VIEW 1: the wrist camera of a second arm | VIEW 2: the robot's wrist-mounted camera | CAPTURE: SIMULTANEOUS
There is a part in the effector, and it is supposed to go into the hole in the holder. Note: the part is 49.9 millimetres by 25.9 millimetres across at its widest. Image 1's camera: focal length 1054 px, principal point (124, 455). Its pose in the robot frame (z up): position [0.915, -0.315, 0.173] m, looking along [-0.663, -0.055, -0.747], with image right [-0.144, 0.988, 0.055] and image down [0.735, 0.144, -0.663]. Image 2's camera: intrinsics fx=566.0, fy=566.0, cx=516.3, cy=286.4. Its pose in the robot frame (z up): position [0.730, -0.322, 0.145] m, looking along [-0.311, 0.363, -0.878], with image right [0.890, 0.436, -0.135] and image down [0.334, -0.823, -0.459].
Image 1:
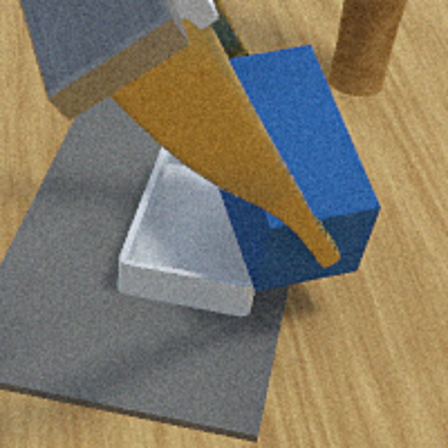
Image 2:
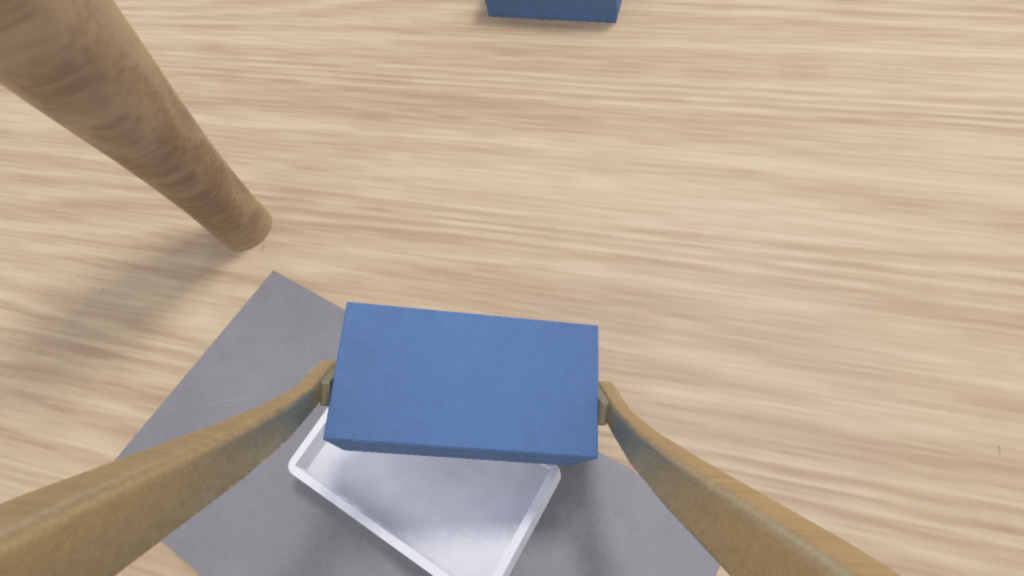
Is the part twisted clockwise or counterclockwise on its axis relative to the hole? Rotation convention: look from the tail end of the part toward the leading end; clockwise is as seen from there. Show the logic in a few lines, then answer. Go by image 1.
Across its leading end, its midline runs from (225, 210) to (324, 191)
Matched to the hole, that would run from (224, 190) to (326, 211)
So it's rolled about 28° counterclockwise
So: counterclockwise
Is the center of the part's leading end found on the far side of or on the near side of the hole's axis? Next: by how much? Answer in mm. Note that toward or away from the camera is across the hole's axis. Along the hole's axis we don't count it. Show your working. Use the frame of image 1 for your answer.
Image 1: leading end at (275, 201), hole at (206, 207)
Image 2: leading end at (463, 399), hole at (418, 466)
Let g be the gap along the axis, d the offset away from image 1's camera, and s the offset to the right in image 1
s ≈ 17.2 mm
In image 1 it looks 3.7 mm out along the axis: 0.82 g + 0.57 d - 0.02 s = 3.7
In image 2 it looks -0.8 mm out along the axis: 0.34 g + 0.94 d + 0.05 s = -0.8
Solving: g = 8.2 mm, d = -4.7 mm
So: near side, 4.7 mm
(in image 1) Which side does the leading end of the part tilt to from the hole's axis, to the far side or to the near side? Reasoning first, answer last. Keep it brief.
If it were straight, the part would be seen about 56° from end-on
It's seen about 39° from end-on
Its tail end leans 56 - 39 = 17° to the near side, so its leading end points to the far side
So: far side
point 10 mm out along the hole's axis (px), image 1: (210, 174)
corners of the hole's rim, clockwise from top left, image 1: (170, 143), (277, 162), (247, 282), (126, 259)
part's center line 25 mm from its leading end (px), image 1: (291, 131)
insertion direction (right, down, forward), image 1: [-0.05, 0.66, 0.75]
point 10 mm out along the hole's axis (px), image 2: (405, 458)
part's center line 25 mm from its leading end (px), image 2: (470, 378)
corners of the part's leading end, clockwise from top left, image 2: (362, 335), (571, 354), (568, 465), (343, 450)
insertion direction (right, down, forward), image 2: [0.13, 0.46, 0.88]
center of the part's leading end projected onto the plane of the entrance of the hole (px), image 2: (471, 409)
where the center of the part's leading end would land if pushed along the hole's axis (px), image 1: (270, 227)
